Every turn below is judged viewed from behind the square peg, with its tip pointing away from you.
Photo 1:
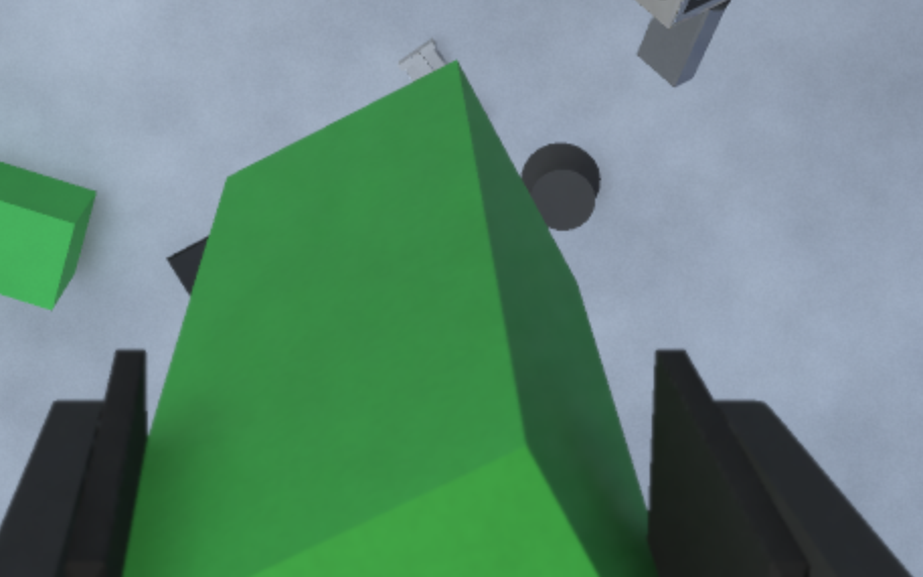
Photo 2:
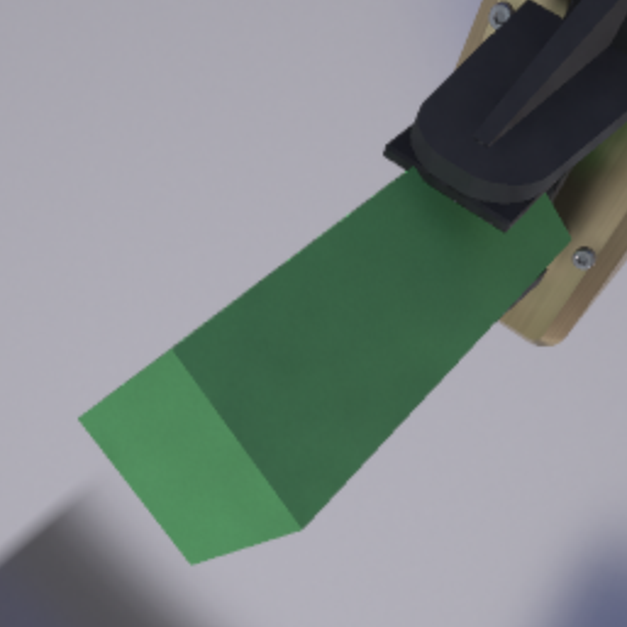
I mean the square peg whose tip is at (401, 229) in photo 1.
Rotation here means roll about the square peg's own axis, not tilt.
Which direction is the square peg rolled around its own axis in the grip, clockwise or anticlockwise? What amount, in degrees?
29° anticlockwise
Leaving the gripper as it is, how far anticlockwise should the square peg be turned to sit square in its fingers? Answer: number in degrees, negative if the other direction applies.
-29
